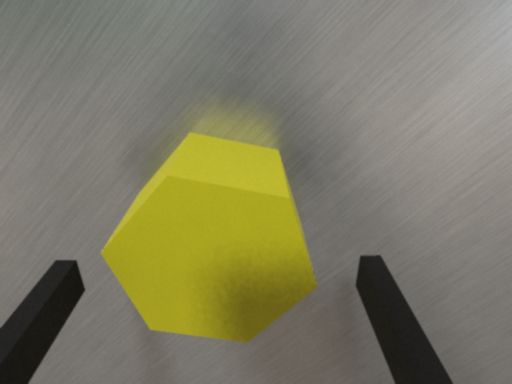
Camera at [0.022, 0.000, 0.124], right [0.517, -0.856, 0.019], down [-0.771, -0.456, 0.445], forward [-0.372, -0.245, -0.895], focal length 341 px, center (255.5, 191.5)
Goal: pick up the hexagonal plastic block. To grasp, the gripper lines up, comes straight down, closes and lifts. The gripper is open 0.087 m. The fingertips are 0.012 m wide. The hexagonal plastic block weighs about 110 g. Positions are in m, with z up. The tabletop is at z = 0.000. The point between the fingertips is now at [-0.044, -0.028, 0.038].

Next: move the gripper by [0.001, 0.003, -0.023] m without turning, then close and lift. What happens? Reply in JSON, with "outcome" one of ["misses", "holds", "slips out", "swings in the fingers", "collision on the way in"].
{"outcome": "holds"}
